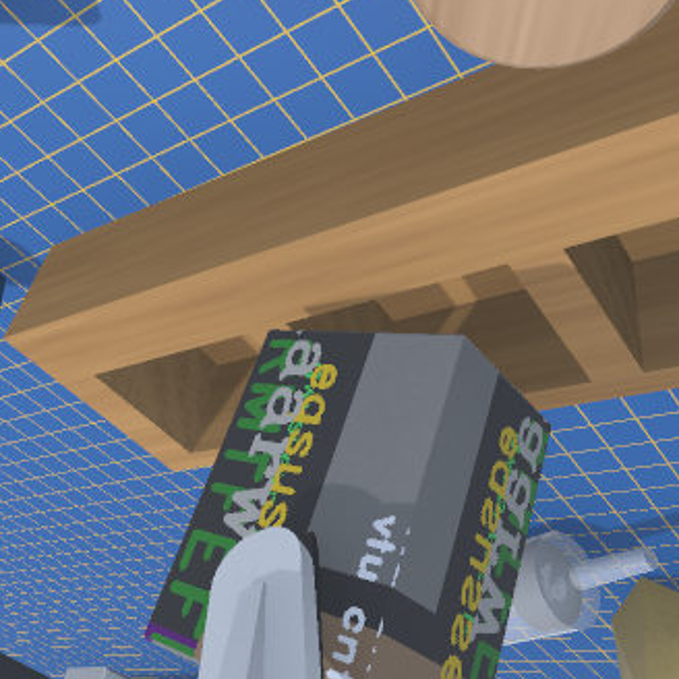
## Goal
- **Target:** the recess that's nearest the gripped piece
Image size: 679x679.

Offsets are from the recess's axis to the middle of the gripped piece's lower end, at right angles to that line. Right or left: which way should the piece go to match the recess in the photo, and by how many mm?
Right, 4.0 mm
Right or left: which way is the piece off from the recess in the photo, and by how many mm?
Left, 4.0 mm
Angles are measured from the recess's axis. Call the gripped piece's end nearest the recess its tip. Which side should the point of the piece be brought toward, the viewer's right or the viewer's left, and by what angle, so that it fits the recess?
The viewer's left, 10°
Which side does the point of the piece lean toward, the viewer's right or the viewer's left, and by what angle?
The viewer's right, 10°
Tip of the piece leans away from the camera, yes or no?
No
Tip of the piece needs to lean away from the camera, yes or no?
Yes
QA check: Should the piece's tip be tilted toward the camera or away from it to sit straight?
The tip should be tilted 13° away from the camera.
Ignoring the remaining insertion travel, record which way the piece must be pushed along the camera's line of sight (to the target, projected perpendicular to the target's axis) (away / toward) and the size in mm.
Away, 5.2 mm
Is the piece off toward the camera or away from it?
toward
